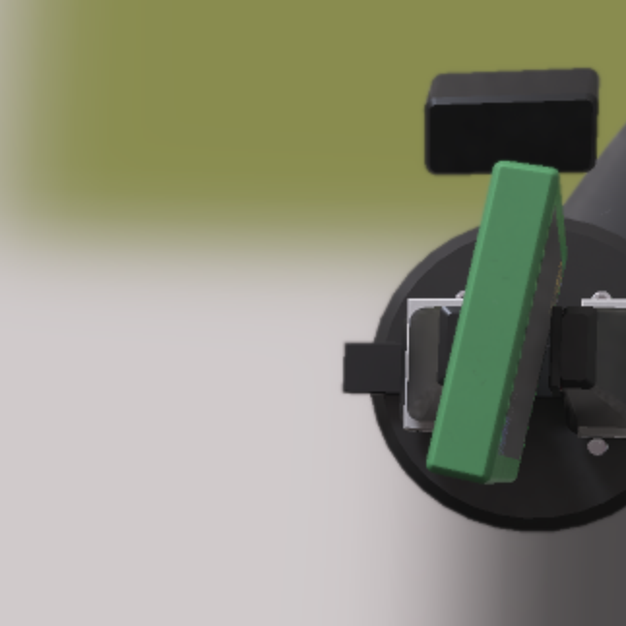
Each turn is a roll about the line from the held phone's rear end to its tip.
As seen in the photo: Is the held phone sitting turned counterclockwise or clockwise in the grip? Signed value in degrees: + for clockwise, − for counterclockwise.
10.5
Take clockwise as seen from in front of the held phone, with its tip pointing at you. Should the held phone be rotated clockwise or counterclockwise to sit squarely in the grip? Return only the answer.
Counterclockwise
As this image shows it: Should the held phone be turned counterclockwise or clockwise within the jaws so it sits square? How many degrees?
10.5 degrees counterclockwise
